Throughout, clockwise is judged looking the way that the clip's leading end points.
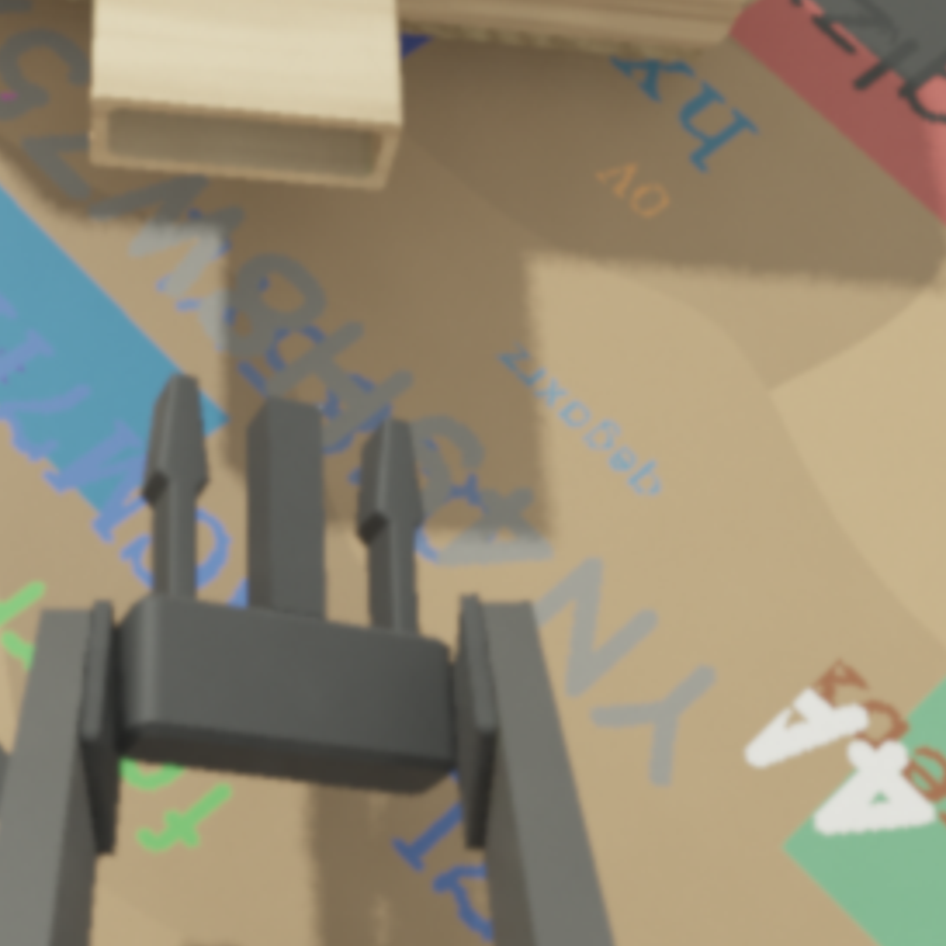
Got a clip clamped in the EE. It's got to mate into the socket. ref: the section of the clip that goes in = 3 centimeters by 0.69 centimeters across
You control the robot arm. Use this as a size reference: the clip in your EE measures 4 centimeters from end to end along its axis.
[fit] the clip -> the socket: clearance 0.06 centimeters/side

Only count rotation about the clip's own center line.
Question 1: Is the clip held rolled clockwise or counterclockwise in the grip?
Clockwise
